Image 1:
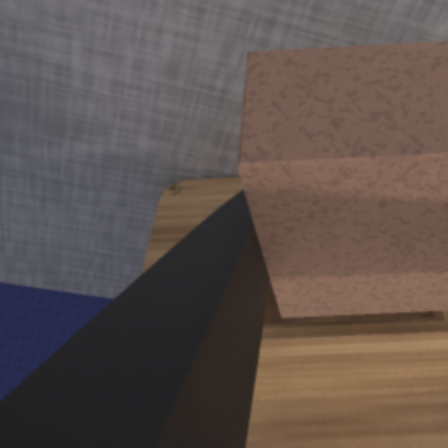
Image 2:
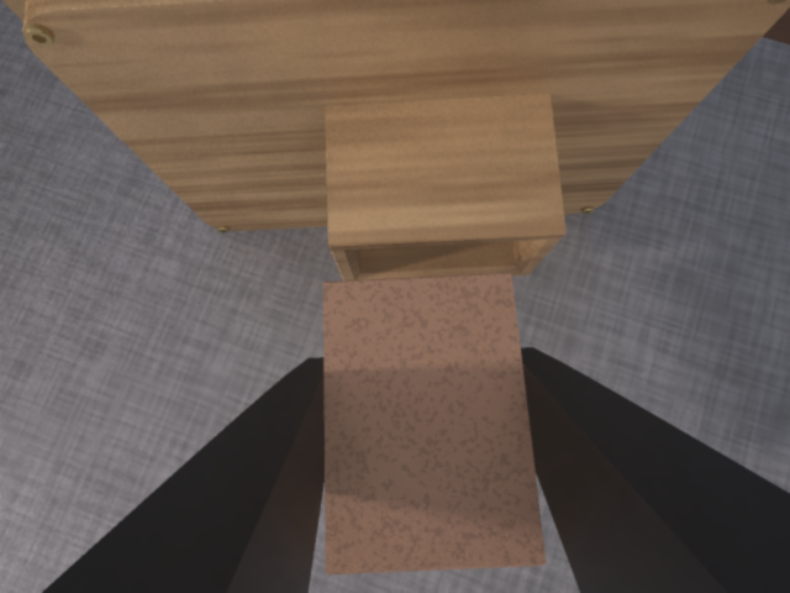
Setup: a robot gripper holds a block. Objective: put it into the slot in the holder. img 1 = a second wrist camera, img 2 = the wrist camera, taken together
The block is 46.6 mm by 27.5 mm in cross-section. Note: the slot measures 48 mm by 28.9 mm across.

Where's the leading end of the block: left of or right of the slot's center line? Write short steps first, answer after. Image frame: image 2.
Leading end at (416, 294), slot at (441, 262)
Gap along the axis ≈ 10.0 mm
Pushed straight in, it lands at (414, 259)
Its miss has a component of 27.0 px left
Scale that way ≈ 3.58 px/mm
Offset = 27.0 / 3.58 = 7.5 mm
So: Left

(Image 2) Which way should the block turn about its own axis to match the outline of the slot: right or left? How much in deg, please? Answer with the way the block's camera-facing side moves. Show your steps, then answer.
Across its leading end, its midline runs from (332, 298) to (499, 290)
Matched to the slot, that would run from (332, 298) to (499, 290)
So it's rolled about 0°
So: 0°

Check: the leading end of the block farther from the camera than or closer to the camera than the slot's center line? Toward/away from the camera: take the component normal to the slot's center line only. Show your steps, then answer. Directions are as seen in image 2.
Image 2: leading end at (416, 294), slot at (441, 262)
Image 1: leading end at (371, 264), slot at (342, 270)
Let g be the gap along the axis, d the offset away from image 2's camera, and s the offset to the right in image 2
s ≈ -7.5 mm
In image 2 it looks 8.1 mm out along the axis: 0.96 g + 0.27 d + 0.01 s = 8.1
In image 1 it looks 1.1 mm out along the axis: 0.53 g + 0.85 d - 0.03 s = 1.1
Solving: g = 10.0 mm, d = -5.2 mm
So: Closer

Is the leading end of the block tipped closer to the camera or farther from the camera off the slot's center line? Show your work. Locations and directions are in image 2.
If it were straight, the block would be seen about 77° from end-on
It's seen about 71° from end-on
Its rear end leans 77 - 71 = 6° closer to the camera, so its leading end points farther from the camera
So: Farther
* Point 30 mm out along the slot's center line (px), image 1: (338, 204)
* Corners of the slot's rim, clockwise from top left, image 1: (260, 232), (421, 224), (435, 313), (253, 321)
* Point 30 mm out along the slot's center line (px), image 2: (448, 368)
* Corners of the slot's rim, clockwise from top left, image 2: (352, 251), (538, 242), (515, 271), (360, 279)
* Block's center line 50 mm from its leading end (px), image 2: (428, 487)
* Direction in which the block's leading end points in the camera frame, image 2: [-0.04, -0.95, 0.31]
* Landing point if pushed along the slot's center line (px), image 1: (371, 283)
